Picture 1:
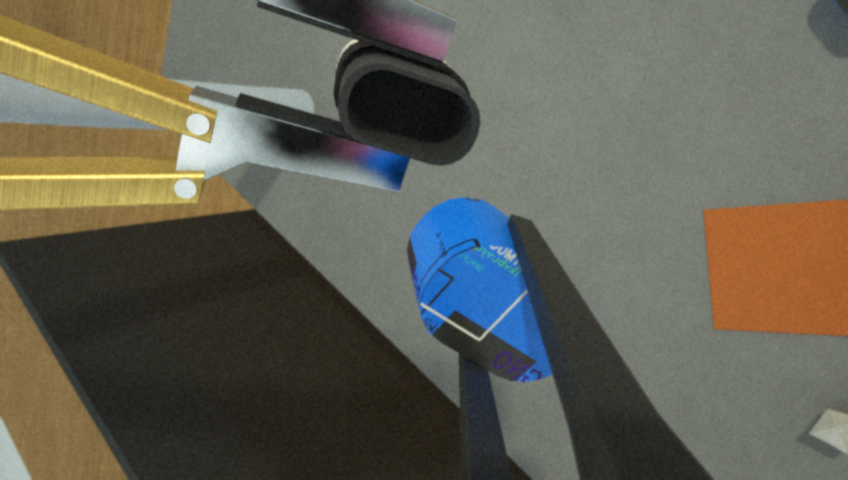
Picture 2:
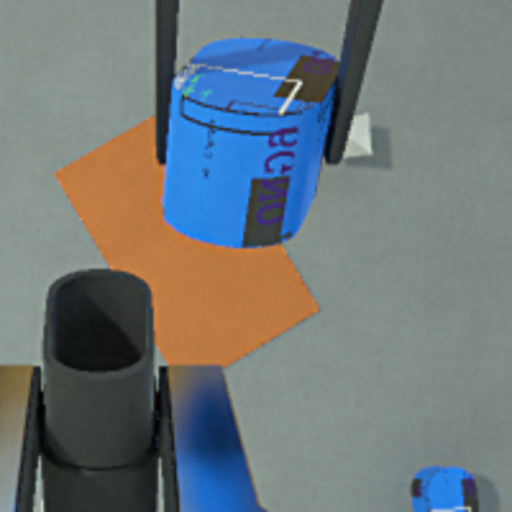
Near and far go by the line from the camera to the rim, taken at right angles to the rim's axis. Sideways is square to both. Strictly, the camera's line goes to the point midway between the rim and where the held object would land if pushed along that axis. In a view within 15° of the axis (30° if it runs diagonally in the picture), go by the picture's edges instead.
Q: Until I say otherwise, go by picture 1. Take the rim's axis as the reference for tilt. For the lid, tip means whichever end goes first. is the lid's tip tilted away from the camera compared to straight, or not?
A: no

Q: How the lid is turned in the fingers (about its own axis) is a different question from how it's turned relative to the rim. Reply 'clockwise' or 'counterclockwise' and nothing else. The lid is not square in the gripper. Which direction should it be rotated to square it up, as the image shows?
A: counterclockwise

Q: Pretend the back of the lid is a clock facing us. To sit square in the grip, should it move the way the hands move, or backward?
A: It should move backward, 20.2°.

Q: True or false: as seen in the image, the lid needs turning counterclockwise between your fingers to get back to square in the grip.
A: True

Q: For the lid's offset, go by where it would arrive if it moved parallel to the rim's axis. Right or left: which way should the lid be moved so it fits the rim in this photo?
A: left

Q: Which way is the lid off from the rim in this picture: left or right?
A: right

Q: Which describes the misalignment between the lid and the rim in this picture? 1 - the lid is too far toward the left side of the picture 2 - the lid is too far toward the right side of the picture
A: 2

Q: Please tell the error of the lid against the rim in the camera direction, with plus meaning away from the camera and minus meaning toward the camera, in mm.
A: +34.1 mm

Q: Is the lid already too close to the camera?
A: No

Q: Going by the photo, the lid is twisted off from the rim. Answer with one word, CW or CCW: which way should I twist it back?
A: CCW

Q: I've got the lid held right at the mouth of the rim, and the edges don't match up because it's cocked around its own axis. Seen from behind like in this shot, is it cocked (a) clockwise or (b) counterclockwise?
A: a

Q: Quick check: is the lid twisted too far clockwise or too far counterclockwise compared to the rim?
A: clockwise
